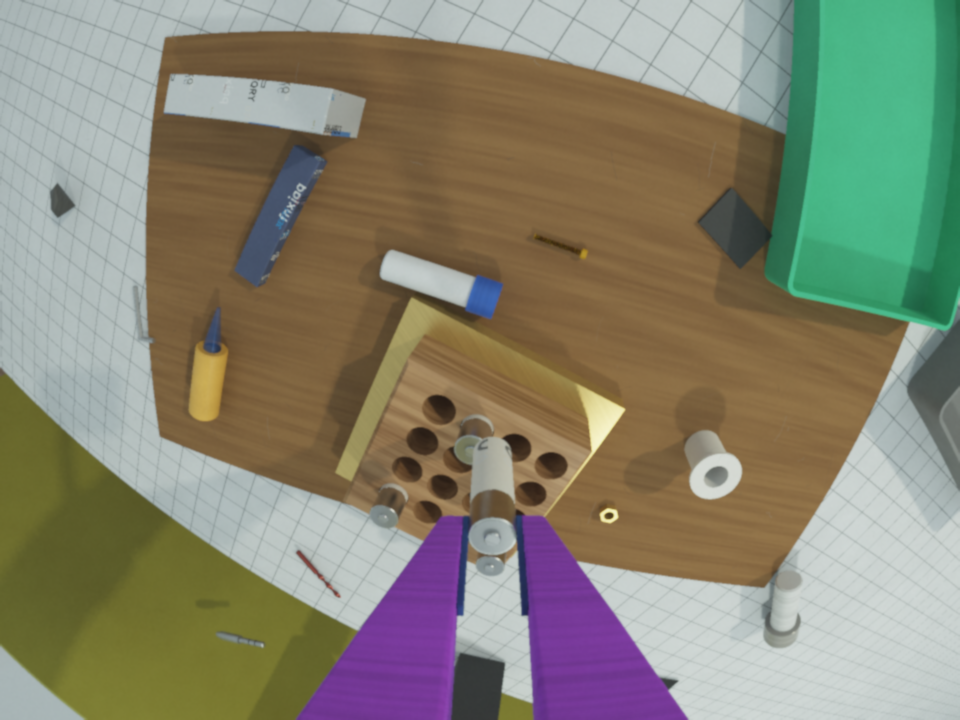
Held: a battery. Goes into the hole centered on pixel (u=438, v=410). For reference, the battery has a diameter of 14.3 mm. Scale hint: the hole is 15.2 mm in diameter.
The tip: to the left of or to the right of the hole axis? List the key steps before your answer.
Tip at (492, 452), hole at (438, 410)
Gap along the axis ≈ 30.2 mm
Pushed straight in, it lands at (500, 415)
Its miss has a component of 59.9 px right
Scale that way ≈ 2.31 px/mm
Offset = 59.9 / 2.31 = 25.9 mm
=> Right

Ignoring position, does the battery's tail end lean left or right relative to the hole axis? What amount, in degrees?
5° right

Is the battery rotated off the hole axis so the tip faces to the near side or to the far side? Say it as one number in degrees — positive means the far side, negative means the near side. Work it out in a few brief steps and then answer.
Tip at (492, 452)
50 mm back along its center line: (492, 537)
If it were straight, that would be at (472, 543)
The difference has a component of 10.1 px to the near side
At about 2.46 px/mm, that's 10.1 / 2.46 = 4.1 mm
Its tail end leans asin(4.1 / 50) = 5° that way, so its tip points to the far side
=> 5
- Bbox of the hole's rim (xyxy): [422, 394, 455, 425]
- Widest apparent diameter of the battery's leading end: 38 px
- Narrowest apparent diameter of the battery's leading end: 32 px
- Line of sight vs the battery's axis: 30°
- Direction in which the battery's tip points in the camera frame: [0.02, -0.33, 0.94]
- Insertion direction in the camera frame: [0.13, -0.38, 0.92]
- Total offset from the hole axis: 26.9 mm
